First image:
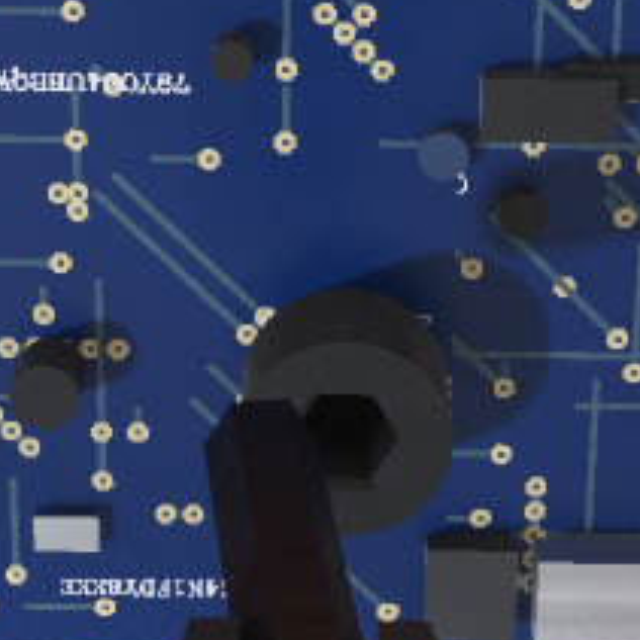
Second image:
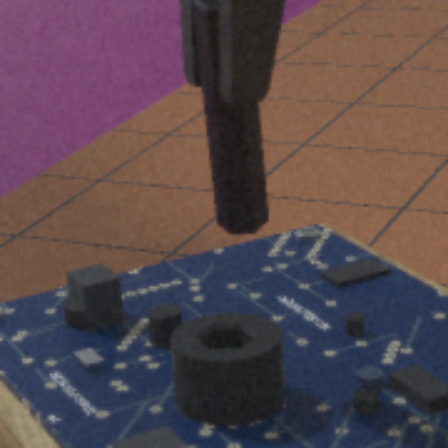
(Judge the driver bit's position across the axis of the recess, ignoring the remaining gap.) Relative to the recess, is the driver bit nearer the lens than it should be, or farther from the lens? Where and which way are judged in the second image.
Farther

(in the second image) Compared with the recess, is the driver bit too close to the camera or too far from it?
Too far

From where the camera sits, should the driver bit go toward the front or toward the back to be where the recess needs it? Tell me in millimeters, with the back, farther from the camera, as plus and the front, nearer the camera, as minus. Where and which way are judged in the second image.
-8 mm

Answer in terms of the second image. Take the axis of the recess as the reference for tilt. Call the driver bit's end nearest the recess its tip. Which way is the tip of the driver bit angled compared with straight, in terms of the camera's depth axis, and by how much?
Away from the camera, 10°

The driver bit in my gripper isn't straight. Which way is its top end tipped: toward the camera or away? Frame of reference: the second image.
Toward the camera.

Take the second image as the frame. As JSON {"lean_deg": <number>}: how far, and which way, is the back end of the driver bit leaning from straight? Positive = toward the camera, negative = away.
{"lean_deg": 10}

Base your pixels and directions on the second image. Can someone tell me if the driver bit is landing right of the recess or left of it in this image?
It's landing right of it.

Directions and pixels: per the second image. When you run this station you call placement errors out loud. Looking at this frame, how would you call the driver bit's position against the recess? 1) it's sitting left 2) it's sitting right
2

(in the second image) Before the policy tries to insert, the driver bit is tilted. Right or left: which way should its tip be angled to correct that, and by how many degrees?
Left, 2 degrees

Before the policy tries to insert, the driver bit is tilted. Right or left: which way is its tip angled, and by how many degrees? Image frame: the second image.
Right, 2 degrees
